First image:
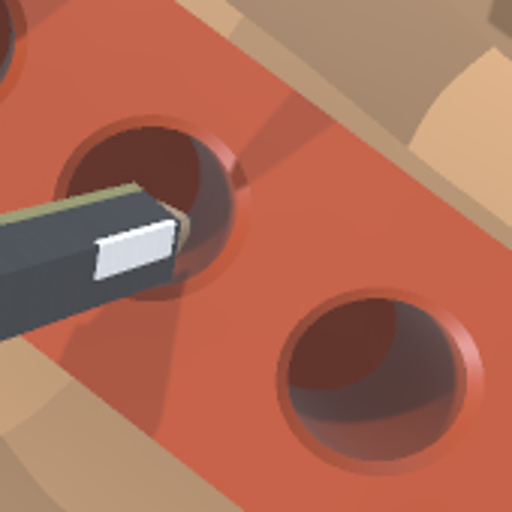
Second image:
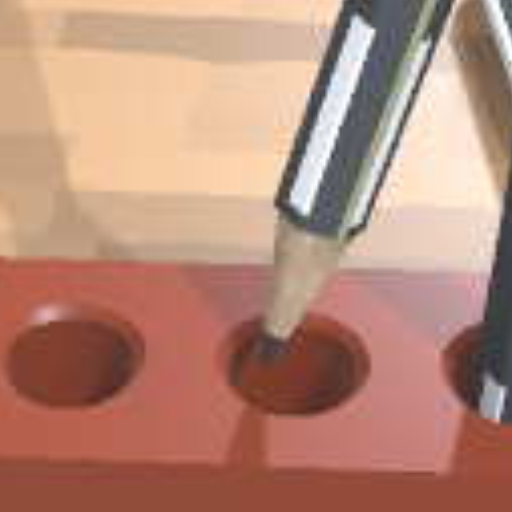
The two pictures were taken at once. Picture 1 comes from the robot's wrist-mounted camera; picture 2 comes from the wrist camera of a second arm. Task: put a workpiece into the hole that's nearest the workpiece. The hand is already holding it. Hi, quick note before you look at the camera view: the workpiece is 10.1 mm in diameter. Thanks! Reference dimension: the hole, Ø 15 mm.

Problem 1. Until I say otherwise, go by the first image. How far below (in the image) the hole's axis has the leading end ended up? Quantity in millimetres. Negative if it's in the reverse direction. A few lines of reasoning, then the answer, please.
Leading end at (188, 221), hole at (150, 208)
Gap along the axis ≈ 0.3 mm
Pushed straight in, it lands at (187, 221)
Its miss has a component of 12.0 px down in the image
Scale that way ≈ 10.84 px/mm
Offset = 12.0 / 10.84 = 1.1 mm
Answer: +1.1
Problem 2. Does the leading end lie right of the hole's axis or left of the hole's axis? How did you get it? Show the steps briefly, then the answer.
Leading end at (188, 221), hole at (150, 208)
Gap along the axis ≈ 0.3 mm
Pushed straight in, it lands at (187, 221)
Its miss has a component of 37.3 px right
Scale that way ≈ 11.57 px/mm
Offset = 37.3 / 11.57 = 3.2 mm
Answer: right
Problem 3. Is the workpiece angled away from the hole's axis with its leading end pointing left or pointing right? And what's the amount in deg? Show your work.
Leading end at (188, 221)
30 mm back along its center line: (78, 254)
If it were straight, that would be at (220, 261)
The difference has a component of 140.4 px left
At about 13.29 px/mm, that's 140.4 / 13.29 = 10.6 mm
Its back end leans asin(10.6 / 30) = 21° that way, so its leading end points right
Answer: 21 deg right
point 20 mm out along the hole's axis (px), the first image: (167, 231)
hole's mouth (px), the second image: (293, 362)
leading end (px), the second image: (263, 366)
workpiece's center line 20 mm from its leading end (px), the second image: (324, 201)
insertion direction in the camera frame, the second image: [0.01, 0.61, 0.79]
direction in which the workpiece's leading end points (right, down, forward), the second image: [-0.28, 0.73, 0.62]
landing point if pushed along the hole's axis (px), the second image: (263, 368)
